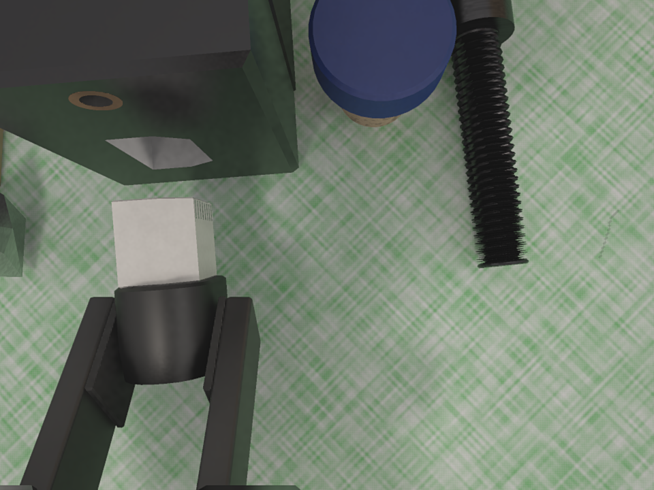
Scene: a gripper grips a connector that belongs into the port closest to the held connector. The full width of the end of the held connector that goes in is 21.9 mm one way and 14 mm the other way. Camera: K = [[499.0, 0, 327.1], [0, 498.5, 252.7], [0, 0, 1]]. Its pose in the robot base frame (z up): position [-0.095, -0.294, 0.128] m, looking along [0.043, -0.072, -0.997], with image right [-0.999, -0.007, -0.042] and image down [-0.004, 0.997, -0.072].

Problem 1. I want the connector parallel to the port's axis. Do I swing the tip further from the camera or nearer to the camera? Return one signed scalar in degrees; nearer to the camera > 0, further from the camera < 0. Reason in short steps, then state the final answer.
Tip at [168, 202]
30 mm back along its center line: [179, 348]
If it were straight, that would be at [175, 351]
The difference has a component of 1.3 px further from the camera
At about 0.46 px/mm, that's 1.3 / 0.46 = 2.8 mm
Its tail end leans asin(2.8 / 30) = 5° that way, so its tip points nearer to the camera
Answer: -5
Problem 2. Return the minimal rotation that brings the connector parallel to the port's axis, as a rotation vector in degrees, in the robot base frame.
[6, 0, 0]
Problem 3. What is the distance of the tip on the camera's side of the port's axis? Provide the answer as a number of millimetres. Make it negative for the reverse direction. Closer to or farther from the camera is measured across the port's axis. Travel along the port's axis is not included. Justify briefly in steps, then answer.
Tip at [168, 202], port at [166, 153]
Gap along the axis ≈ 10.3 mm
Pushed straight in, it lands at [166, 153]
Its miss has a component of 0.5 px nearer to the camera
Scale that way ≈ 1.37 px/mm
Offset = 0.5 / 1.37 = 0.4 mm
Answer: +0.4
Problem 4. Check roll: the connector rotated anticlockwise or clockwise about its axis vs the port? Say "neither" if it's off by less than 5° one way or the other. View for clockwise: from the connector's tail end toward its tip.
neither
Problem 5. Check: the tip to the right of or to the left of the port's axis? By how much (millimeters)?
left, 0.1 mm
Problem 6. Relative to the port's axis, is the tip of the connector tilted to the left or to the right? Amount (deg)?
left, 2°
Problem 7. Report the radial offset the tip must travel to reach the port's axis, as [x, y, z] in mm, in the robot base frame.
[0.0, 0.0, -0.4]
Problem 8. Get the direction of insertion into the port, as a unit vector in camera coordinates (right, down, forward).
[-0.07, -0.99, 0.07]
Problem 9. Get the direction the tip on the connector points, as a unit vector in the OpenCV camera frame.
[-0.07, -1.00, -0.02]
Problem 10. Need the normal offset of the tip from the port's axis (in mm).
0.4 mm
